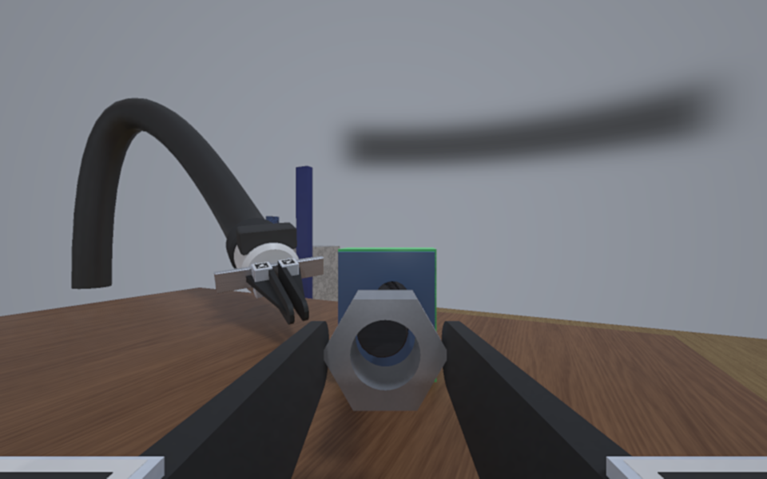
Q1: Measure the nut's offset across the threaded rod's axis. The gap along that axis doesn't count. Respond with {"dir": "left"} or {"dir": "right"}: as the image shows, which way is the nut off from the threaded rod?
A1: {"dir": "right"}
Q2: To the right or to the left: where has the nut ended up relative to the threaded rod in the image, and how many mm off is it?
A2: To the right, 1.6 mm
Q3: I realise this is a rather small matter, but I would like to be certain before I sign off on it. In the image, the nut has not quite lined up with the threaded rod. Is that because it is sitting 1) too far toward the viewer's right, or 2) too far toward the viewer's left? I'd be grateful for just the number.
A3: 1
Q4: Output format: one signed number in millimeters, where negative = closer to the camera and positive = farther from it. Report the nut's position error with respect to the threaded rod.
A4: -1.9
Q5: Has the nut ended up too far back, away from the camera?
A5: No
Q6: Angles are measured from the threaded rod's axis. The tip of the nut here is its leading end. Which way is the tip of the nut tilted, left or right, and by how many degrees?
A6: Left, 4 degrees
